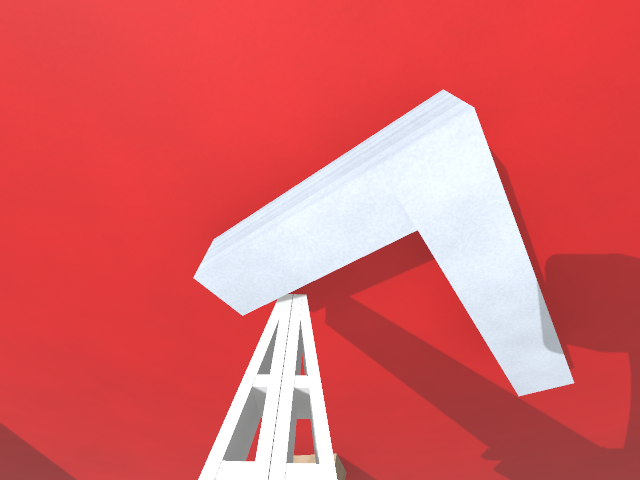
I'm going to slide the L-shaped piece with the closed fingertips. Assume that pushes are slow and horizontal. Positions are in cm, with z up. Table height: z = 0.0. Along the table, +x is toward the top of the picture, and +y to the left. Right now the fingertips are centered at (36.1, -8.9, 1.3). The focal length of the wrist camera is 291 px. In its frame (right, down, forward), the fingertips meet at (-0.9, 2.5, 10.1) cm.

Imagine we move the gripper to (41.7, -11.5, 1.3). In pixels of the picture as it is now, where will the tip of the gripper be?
(394, 154)

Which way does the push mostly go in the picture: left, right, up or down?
up

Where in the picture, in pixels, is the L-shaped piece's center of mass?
(432, 268)

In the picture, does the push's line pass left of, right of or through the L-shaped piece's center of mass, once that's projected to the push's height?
Left of it

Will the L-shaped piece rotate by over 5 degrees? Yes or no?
Yes
